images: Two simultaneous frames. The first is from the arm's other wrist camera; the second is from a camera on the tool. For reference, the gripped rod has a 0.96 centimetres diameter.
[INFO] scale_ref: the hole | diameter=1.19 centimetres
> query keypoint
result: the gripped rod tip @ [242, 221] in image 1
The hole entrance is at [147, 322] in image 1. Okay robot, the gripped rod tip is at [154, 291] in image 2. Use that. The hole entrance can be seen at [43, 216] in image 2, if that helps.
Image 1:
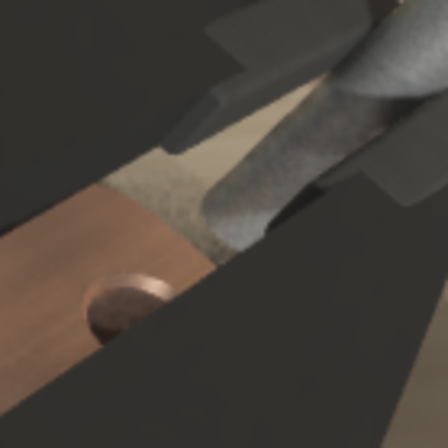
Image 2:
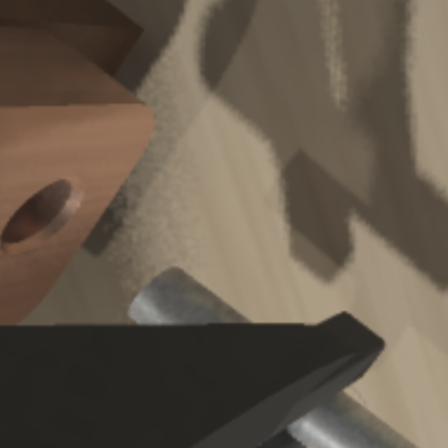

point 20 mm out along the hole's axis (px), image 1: [257, 210]
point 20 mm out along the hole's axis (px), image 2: [166, 307]
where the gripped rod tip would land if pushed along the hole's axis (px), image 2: [49, 212]
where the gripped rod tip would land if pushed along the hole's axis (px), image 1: [149, 315]

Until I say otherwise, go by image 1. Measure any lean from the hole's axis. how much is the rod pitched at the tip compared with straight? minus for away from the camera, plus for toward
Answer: +2°

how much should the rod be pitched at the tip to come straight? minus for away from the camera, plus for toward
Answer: -2°

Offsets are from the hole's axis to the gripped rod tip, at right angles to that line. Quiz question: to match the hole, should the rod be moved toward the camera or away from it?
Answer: Toward it

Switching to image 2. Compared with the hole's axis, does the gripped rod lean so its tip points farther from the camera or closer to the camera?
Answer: closer
